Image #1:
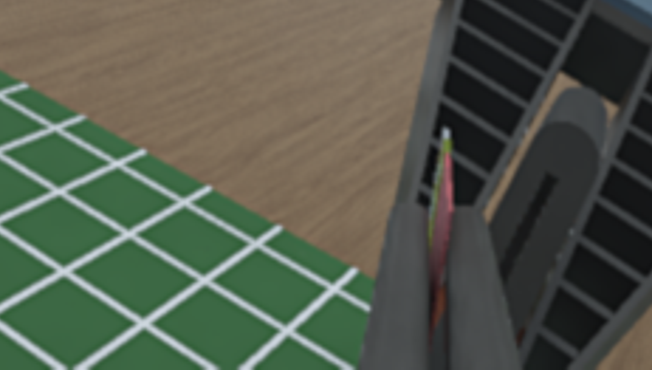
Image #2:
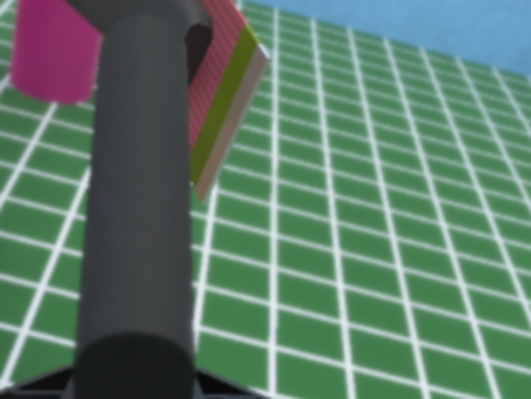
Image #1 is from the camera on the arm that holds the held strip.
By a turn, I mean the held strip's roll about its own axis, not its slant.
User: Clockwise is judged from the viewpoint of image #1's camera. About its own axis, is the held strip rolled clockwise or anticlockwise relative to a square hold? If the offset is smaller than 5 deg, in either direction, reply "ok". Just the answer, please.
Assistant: clockwise
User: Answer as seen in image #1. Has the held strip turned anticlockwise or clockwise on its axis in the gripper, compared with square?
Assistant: clockwise
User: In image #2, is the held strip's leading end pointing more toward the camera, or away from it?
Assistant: toward
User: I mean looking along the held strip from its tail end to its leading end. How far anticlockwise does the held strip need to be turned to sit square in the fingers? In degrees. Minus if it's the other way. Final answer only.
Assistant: 9
